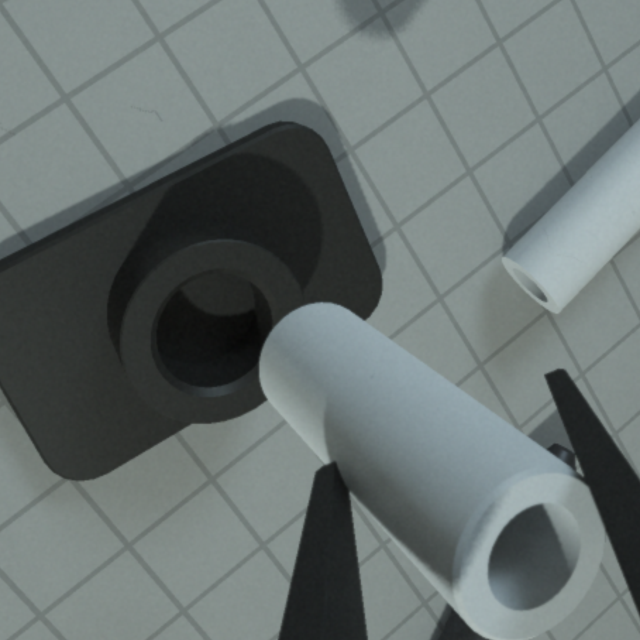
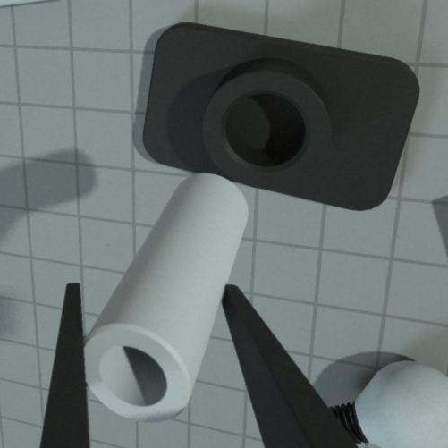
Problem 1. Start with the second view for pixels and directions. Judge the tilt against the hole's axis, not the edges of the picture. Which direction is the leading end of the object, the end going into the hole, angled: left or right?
right

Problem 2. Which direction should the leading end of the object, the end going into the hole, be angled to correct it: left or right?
left

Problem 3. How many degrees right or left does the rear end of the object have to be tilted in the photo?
2° right.

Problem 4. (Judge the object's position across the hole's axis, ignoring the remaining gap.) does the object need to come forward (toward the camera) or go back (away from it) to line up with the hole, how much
forward, 7.8 mm

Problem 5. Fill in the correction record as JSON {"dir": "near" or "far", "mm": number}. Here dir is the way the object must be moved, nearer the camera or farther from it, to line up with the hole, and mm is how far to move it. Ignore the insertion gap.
{"dir": "near", "mm": 7.8}

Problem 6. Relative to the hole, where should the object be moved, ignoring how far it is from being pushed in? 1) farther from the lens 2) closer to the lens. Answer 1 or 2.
2

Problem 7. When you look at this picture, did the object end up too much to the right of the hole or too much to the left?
left
